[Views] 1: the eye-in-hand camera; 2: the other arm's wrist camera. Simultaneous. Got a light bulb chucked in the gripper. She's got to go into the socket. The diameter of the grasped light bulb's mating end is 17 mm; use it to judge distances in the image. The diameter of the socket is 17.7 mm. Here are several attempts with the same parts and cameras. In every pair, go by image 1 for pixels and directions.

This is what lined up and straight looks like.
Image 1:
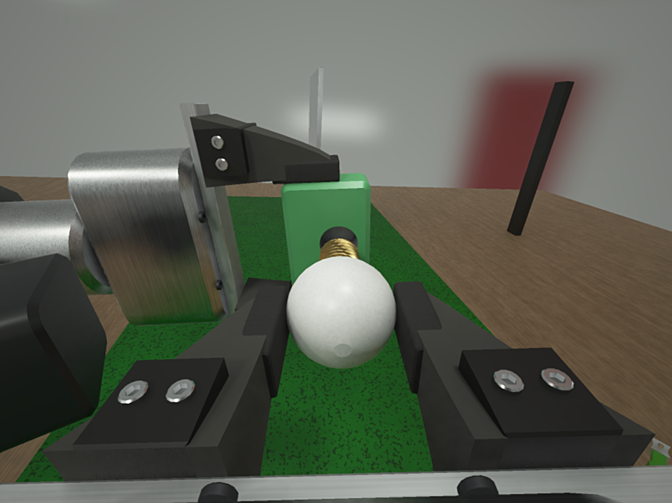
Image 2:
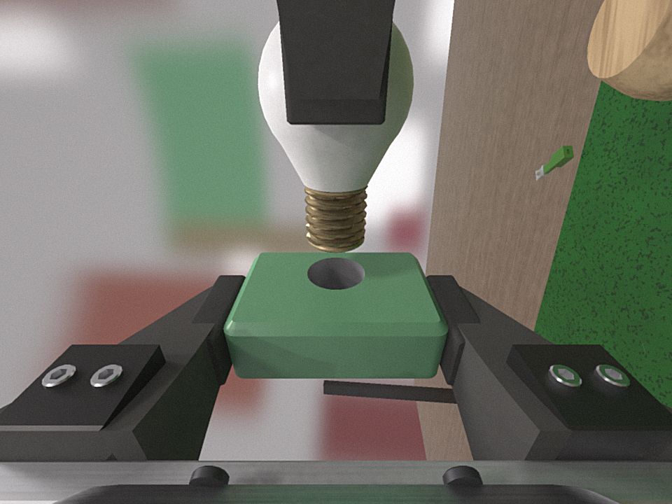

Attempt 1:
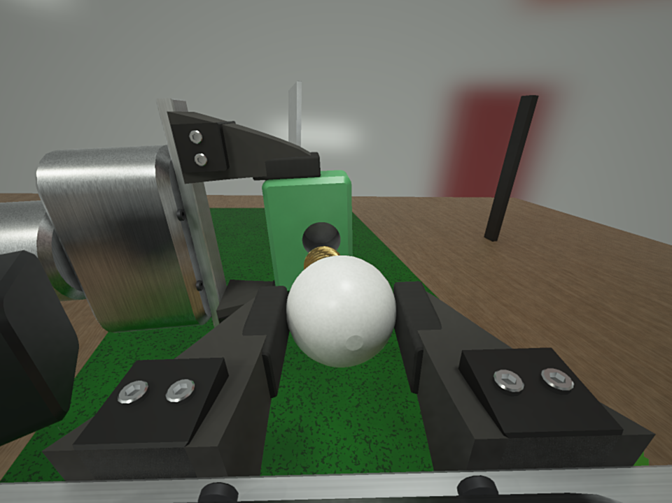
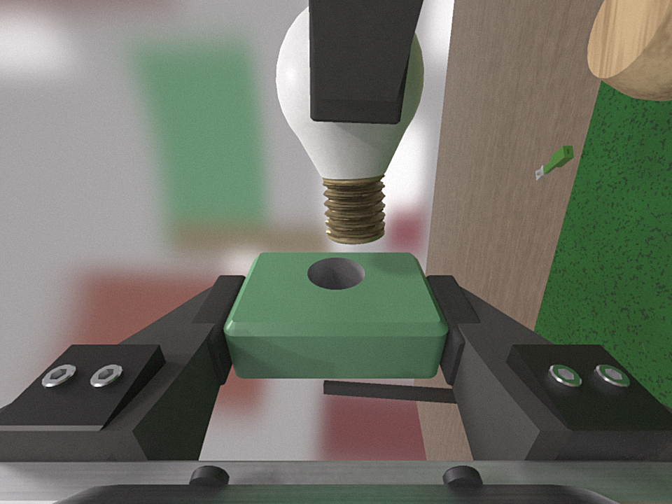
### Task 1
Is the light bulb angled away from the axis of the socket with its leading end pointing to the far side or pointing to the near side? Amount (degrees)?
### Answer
4 degrees to the far side
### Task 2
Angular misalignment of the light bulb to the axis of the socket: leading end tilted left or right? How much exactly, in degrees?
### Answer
7 degrees left
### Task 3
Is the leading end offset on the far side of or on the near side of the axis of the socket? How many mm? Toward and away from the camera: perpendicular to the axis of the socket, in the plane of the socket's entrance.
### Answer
5.6 mm to the far side
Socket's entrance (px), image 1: (321, 240)
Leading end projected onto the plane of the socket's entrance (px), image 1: (321, 251)

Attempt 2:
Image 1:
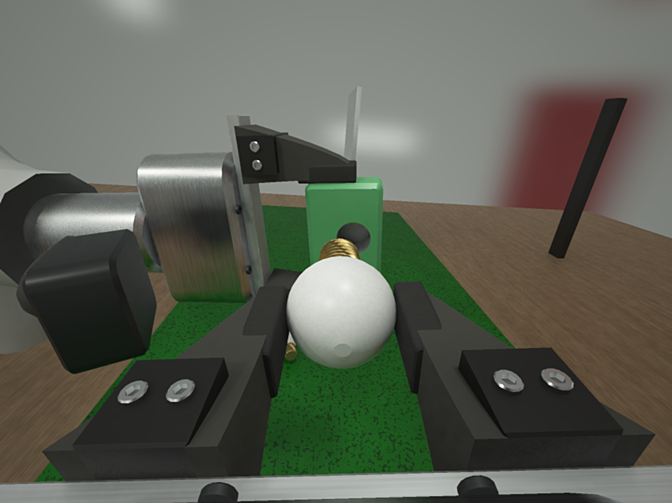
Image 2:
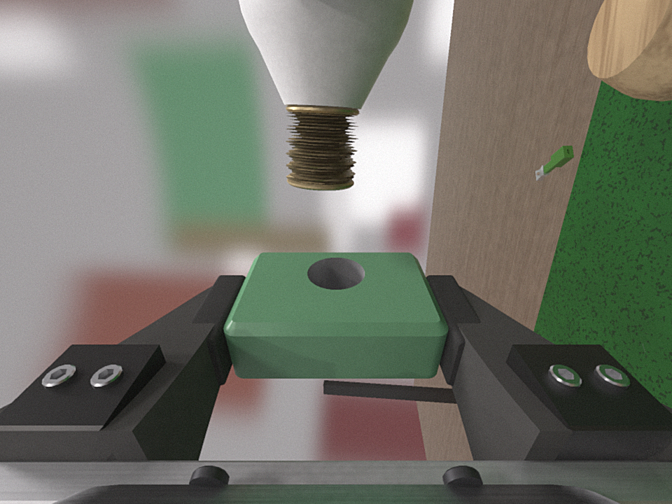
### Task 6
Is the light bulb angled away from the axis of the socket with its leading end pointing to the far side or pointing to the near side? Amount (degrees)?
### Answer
2 degrees to the near side
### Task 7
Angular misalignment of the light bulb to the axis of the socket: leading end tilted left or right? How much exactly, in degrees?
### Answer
7 degrees left
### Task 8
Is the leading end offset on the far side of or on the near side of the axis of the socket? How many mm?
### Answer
2.8 mm to the near side
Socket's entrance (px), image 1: (353, 238)
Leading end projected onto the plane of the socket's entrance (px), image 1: (344, 231)
